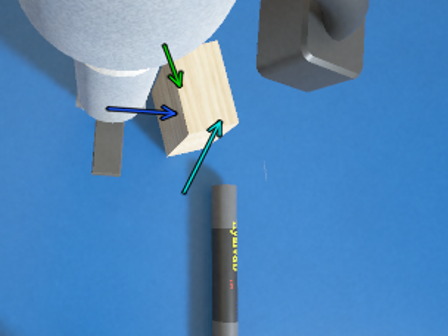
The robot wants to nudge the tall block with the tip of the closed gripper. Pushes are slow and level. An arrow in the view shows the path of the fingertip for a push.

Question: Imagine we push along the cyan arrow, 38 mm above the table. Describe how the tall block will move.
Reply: It slides, and turns counterclockwise by about 25° (seen from above).
